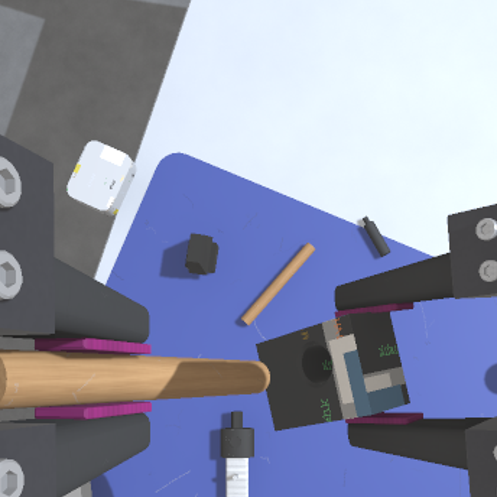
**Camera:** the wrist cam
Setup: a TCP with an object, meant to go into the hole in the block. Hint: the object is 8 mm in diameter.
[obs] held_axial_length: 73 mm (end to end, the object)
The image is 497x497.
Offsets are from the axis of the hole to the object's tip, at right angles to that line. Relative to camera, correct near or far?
Near

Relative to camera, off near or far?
Far

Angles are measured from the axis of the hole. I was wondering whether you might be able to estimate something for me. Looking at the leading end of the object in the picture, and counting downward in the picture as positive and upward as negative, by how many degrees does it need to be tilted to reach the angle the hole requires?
-5°

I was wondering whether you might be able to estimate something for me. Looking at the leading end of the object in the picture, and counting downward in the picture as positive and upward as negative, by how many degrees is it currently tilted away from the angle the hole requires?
+5°

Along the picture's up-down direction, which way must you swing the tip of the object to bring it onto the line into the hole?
Upward

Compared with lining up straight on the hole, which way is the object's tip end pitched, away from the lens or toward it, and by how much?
Away from the lens, 18°

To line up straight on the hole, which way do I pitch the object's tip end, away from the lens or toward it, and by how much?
Toward the lens, 18°
